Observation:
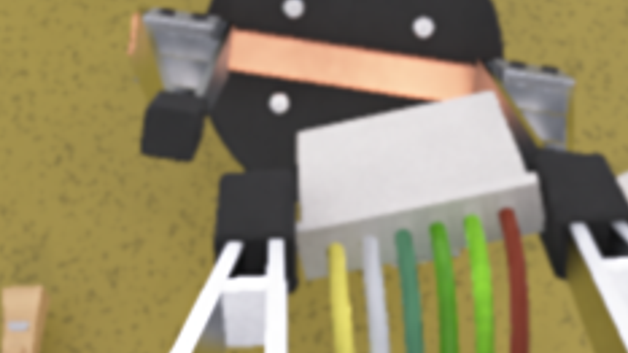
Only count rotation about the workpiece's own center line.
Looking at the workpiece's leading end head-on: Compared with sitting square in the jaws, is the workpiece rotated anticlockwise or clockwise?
Clockwise
